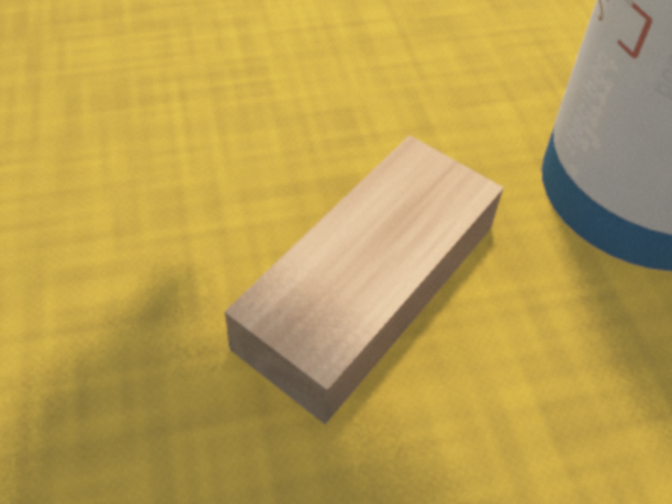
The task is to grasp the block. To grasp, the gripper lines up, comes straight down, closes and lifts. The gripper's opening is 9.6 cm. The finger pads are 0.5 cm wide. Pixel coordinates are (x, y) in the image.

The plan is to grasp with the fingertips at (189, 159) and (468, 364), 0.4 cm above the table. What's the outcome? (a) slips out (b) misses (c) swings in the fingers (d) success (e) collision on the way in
d
